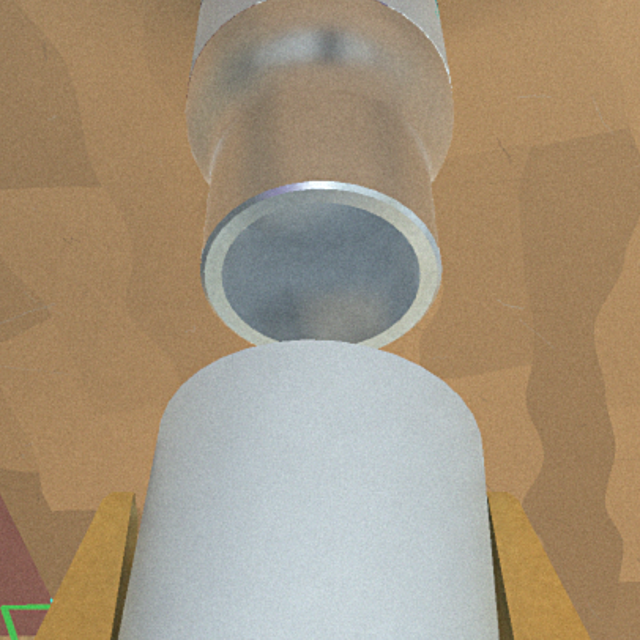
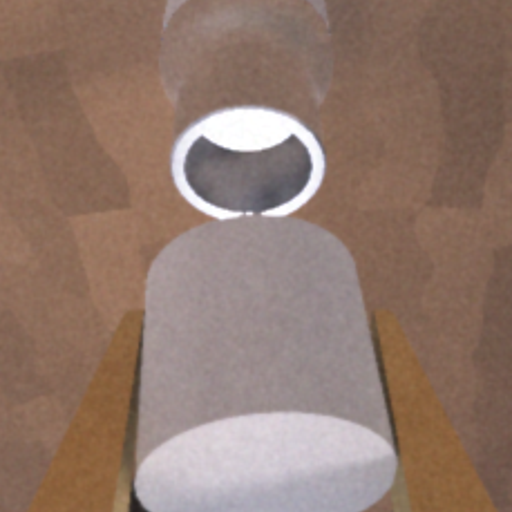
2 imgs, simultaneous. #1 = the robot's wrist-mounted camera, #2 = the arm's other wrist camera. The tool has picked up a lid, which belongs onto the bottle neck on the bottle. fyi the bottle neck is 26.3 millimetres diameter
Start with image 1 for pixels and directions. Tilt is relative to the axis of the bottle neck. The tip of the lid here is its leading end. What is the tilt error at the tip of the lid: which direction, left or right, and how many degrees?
Right, 2.7°
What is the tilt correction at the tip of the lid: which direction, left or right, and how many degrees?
Left, 2.7°
